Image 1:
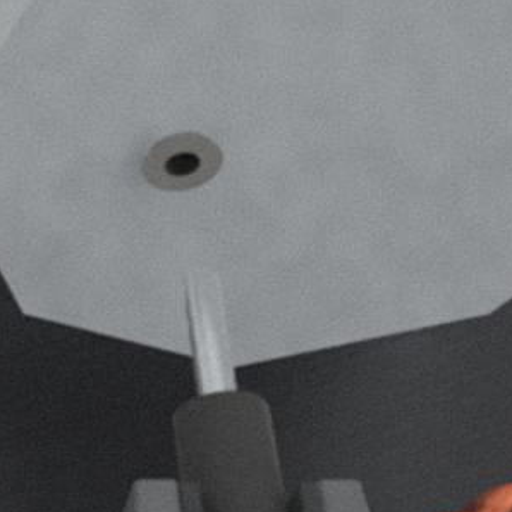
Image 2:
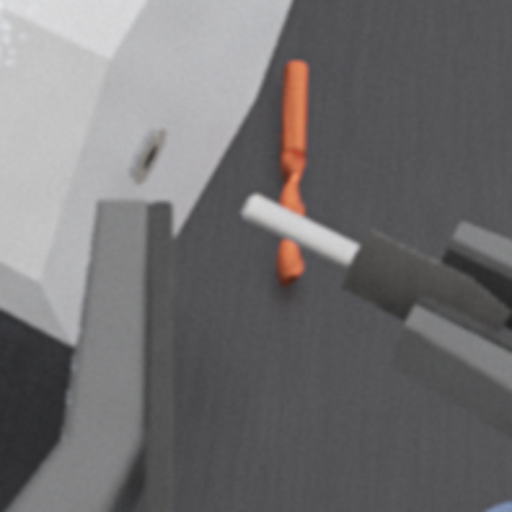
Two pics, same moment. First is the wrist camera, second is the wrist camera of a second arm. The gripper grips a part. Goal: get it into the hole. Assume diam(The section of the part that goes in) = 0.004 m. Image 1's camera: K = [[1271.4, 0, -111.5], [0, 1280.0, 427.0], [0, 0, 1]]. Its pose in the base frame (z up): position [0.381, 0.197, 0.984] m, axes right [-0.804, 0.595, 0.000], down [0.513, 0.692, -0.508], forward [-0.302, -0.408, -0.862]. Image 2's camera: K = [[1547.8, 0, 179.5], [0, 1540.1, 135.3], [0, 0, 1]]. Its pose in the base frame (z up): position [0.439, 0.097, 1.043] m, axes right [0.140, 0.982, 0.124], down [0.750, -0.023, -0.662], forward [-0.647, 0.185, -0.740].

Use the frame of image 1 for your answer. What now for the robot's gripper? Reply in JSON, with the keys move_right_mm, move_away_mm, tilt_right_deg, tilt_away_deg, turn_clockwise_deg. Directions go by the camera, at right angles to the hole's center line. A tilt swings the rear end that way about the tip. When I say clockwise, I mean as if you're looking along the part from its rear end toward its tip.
{"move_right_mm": 0.0, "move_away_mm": 0.0, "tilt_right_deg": 0, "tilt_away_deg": 0, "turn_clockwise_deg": 0}
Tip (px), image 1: (199, 275)
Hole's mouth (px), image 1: (182, 164)
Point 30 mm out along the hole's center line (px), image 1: (215, 380)
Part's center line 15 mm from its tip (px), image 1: (216, 390)
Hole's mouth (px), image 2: (150, 157)
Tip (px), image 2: (246, 205)
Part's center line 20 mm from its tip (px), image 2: (369, 266)
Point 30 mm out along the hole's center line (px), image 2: (331, 246)
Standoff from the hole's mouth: 16.2 mm
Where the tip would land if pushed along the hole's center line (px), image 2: (150, 157)
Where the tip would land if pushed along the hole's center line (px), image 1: (182, 164)
